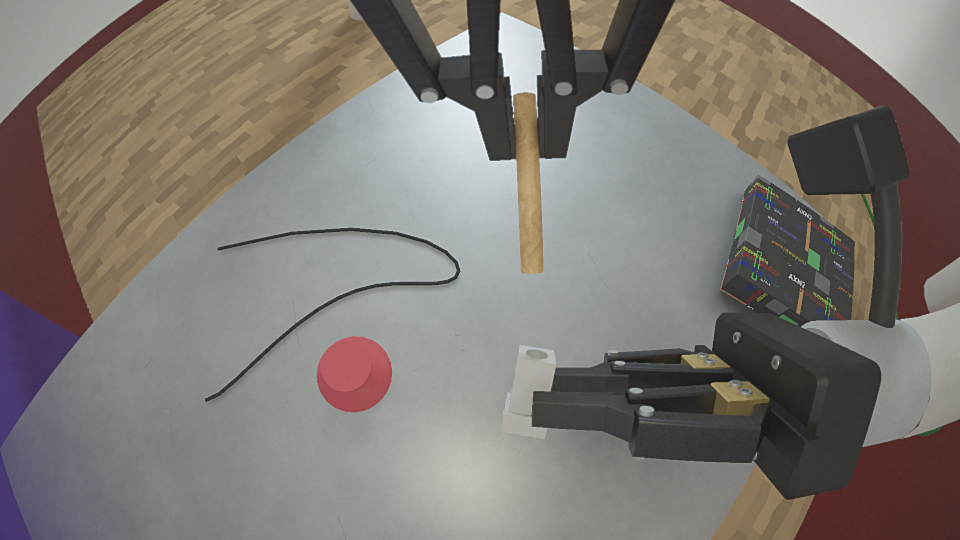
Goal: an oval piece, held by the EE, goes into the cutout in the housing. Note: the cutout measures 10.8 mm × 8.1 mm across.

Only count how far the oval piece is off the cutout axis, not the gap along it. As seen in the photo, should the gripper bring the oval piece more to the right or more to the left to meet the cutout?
It should bring it more to the right.

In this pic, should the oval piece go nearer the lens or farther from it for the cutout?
Farther

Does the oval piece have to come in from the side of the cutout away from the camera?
No

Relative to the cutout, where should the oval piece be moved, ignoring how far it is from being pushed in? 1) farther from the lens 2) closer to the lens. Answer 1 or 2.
1

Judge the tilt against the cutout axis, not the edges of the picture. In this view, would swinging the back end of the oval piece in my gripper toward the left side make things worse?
Yes

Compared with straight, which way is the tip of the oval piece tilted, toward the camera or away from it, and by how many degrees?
Away from the camera, 3°

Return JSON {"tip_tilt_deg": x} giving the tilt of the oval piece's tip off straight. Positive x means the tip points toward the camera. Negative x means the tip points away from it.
{"tip_tilt_deg": -3}
